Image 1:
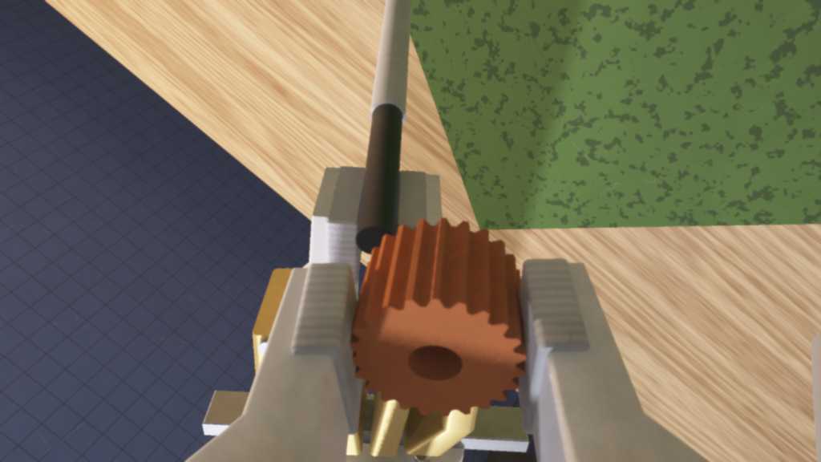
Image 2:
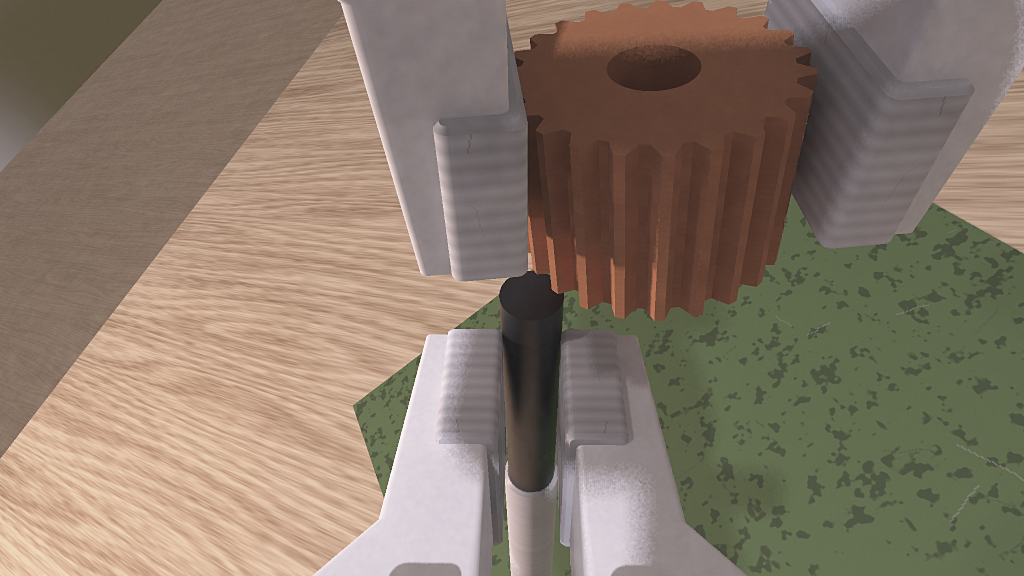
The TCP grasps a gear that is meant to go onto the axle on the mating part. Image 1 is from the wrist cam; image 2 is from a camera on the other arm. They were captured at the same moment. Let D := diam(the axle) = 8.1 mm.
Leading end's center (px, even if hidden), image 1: (442,279)
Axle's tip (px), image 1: (375,241)
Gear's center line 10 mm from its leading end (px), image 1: (439,318)
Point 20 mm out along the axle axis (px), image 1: (367,319)
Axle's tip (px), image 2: (531,295)
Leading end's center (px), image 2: (647,226)
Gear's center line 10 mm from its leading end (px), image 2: (650,153)
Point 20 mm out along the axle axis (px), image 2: (531,168)
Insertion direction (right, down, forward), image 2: [0.02, 0.65, 0.76]
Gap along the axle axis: 10.4 mm
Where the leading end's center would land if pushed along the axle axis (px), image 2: (637,286)
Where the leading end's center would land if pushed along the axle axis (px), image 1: (441,240)
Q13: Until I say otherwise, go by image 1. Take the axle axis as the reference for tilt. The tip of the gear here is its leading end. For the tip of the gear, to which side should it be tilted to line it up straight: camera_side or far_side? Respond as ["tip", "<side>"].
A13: ["tip", "camera_side"]
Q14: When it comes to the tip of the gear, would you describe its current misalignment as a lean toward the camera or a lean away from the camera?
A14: Away
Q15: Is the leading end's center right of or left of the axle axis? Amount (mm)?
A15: Right, 13.2 mm
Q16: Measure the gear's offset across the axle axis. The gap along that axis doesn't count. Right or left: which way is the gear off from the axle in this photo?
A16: It's off to the right.
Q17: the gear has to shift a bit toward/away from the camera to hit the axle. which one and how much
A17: away, 0.7 mm
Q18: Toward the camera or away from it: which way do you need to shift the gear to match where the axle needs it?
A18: Away
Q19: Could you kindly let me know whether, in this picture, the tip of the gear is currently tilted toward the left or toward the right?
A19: The tip is tilted toward the right.
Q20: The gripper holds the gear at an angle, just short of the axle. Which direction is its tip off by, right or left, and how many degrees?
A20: Right, 5 degrees
